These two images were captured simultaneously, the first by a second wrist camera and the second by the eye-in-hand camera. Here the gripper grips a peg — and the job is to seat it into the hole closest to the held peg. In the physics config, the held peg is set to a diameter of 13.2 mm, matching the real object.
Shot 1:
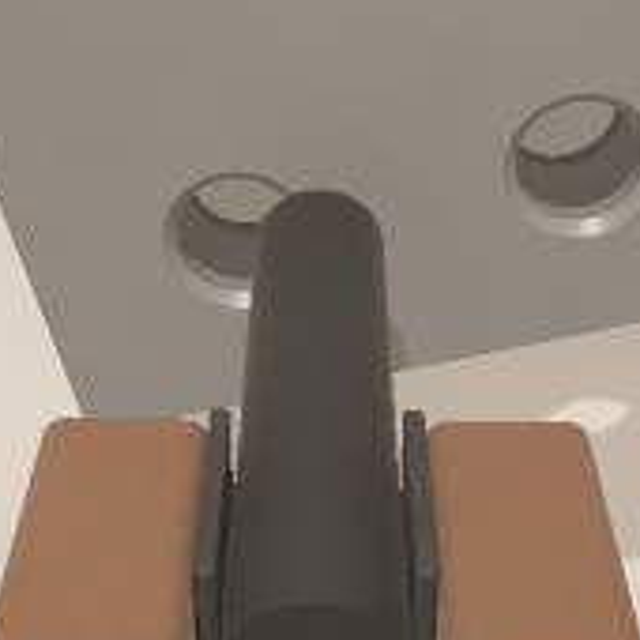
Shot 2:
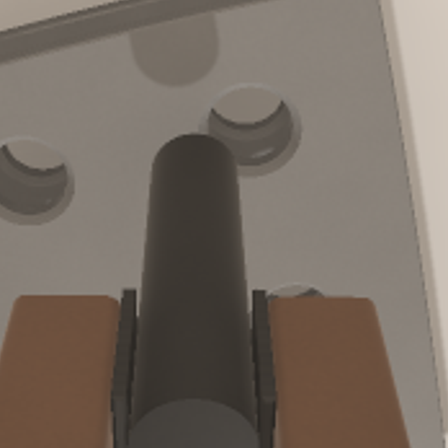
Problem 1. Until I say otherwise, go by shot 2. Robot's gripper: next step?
Move the peg 9.0 mm to the right and 3.0 mm nearer to the camera. Then push it straight in.
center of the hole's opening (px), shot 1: (238, 241)
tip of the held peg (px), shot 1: (319, 248)
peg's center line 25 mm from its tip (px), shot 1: (318, 378)
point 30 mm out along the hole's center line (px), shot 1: (223, 390)
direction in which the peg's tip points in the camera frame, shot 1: [-0.01, -0.55, 0.84]
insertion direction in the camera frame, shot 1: [-0.02, -0.54, 0.84]
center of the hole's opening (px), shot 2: (250, 130)
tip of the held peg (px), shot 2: (194, 173)
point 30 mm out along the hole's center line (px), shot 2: (260, 223)
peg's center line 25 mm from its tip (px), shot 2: (194, 257)
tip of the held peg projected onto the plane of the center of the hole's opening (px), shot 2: (194, 150)
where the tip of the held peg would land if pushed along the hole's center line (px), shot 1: (319, 213)
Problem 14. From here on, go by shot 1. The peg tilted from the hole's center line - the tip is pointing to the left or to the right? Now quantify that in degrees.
0 degrees
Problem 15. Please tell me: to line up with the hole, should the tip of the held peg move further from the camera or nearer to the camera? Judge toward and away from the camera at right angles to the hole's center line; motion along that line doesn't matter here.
further
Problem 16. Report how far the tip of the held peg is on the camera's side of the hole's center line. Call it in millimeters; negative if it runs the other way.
4.0
